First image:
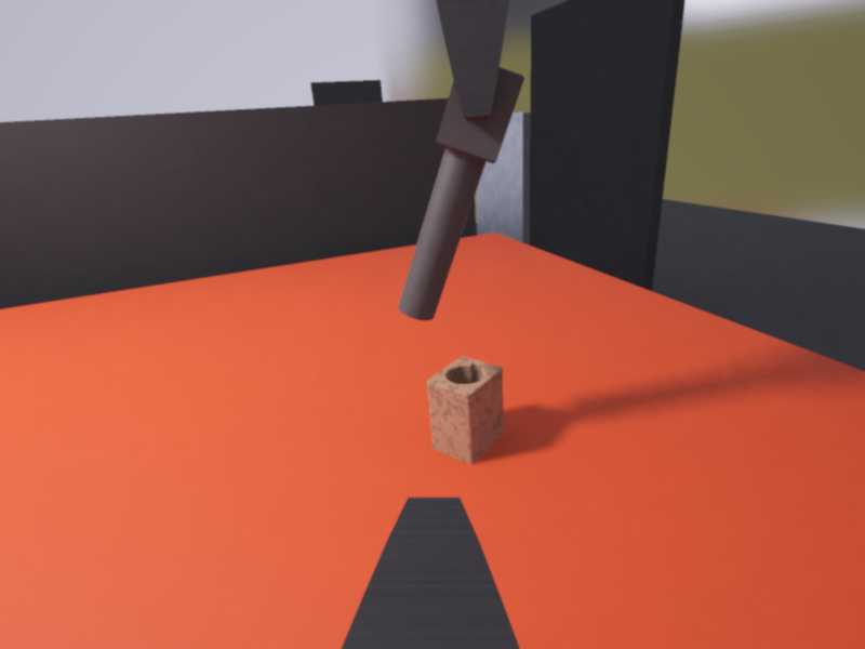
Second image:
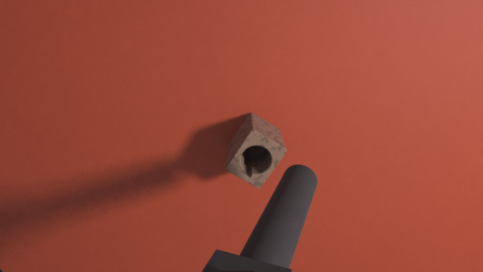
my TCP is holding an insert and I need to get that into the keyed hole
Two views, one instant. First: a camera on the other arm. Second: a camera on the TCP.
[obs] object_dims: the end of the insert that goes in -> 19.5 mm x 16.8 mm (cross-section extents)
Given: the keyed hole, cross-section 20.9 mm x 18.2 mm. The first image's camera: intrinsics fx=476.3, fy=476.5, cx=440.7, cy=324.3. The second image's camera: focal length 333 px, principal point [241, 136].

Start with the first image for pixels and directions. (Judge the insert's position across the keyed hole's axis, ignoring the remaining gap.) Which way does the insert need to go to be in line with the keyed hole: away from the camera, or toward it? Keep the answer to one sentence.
It needs to go away from the camera.
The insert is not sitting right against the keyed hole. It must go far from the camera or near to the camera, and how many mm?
Far from the camera, by 2.1 mm.
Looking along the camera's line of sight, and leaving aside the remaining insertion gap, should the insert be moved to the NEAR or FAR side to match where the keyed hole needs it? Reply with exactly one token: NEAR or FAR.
FAR
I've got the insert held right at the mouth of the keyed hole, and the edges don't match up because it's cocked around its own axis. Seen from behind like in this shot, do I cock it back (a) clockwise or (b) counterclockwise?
a
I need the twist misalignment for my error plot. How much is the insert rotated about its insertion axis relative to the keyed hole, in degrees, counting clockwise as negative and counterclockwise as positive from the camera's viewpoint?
31.8°
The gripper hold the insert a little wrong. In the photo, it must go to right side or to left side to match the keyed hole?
Right side
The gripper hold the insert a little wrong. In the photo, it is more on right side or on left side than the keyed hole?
Left side
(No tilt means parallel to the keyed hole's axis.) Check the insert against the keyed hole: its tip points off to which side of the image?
Left
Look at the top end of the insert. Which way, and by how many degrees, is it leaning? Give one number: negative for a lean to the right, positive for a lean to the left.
-21.4°
